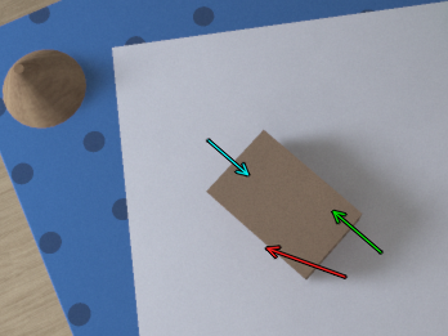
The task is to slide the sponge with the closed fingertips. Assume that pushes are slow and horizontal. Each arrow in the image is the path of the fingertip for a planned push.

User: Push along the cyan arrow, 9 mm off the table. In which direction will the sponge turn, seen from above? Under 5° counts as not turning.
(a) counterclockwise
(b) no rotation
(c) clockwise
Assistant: b
